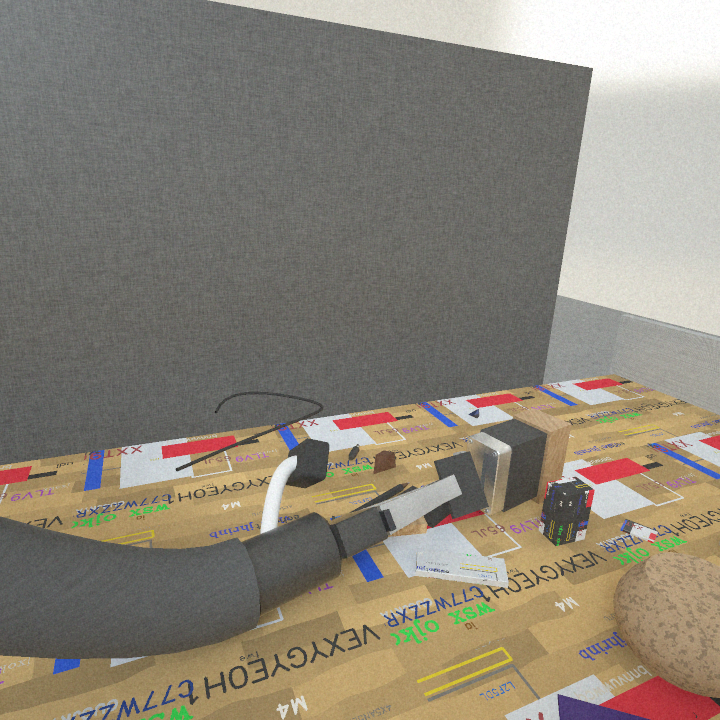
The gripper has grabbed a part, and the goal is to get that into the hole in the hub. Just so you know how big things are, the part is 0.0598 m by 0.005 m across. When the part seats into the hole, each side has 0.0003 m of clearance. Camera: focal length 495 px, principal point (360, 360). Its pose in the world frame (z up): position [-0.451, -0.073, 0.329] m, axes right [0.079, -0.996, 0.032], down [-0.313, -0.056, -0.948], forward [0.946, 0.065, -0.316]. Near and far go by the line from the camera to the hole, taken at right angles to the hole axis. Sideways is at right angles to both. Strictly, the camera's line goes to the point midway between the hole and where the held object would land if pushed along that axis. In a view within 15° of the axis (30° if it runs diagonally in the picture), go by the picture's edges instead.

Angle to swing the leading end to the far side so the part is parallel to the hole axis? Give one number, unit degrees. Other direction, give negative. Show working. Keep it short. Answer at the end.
If it were straight, the part would be seen about 48° from end-on
It's seen about 52° from end-on
Its back end leans 52 - 48 = 4° to the far side, so its leading end points to the near side
Answer: 4

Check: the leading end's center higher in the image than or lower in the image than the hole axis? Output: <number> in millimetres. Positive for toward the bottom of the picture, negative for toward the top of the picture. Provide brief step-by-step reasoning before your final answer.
Leading end at (478, 478), hole at (483, 478)
Gap along the axis ≈ 8.2 mm
Pushed straight in, it lands at (483, 476)
Its miss has a component of 1.4 px toward the top of the picture
Scale that way ≈ 0.97 px/mm
Offset = 1.4 / 0.97 = 1.4 mm
Answer: -1.4

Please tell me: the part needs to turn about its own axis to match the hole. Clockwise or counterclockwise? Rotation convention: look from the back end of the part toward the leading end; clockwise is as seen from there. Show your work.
Across its leading end, its midline runs from (468, 451) to (487, 506)
Matched to the hole, that would run from (481, 453) to (474, 502)
So it's rolled about 38° counterclockwise
Answer: clockwise

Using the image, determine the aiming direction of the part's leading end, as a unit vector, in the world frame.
[0.56, -0.83, 0.00]

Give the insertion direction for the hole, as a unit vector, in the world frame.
[0.63, -0.78, 0.00]

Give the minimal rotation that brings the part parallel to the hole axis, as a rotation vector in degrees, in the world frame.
[0, 0, 5]

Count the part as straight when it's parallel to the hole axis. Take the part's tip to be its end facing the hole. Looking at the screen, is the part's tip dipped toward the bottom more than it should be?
Yes
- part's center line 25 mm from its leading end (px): (459, 484)
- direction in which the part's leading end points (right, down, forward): [0.87, -0.12, 0.47]
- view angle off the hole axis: 48°
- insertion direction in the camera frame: [0.82, -0.15, 0.55]
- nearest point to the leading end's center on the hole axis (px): (477, 480)
